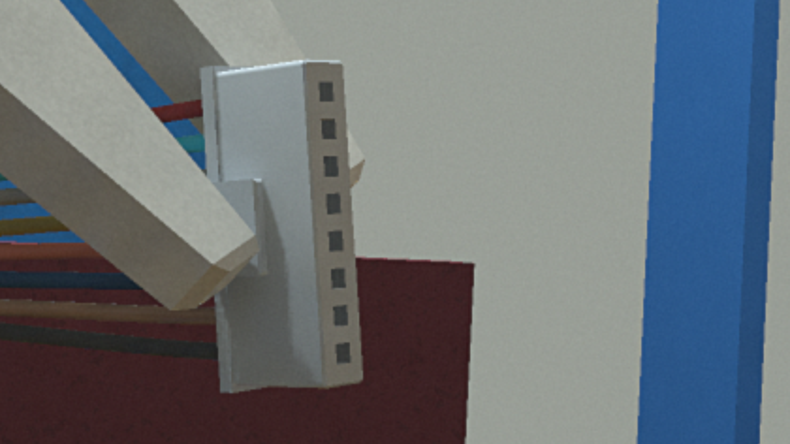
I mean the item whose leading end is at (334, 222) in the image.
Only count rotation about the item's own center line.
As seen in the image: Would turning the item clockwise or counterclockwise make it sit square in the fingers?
counterclockwise
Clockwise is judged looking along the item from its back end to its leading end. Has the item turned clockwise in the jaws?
no
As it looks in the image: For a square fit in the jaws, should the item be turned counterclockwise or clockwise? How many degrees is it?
counterclockwise, 22°
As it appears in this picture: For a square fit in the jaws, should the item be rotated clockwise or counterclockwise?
counterclockwise
